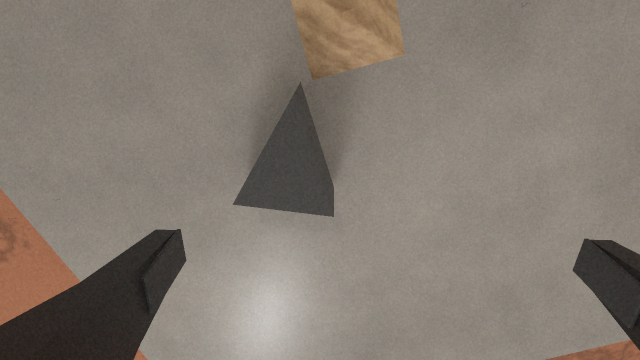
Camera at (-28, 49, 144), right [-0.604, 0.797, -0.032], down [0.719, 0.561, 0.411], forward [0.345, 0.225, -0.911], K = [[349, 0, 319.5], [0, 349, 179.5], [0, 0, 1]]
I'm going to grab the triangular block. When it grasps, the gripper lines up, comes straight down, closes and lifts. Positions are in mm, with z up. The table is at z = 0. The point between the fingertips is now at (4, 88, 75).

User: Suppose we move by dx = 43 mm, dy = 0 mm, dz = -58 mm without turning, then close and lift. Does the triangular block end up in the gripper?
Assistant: No

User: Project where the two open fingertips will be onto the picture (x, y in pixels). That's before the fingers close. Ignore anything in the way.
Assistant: (190, 231) and (404, 236)

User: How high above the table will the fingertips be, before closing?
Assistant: 17 mm
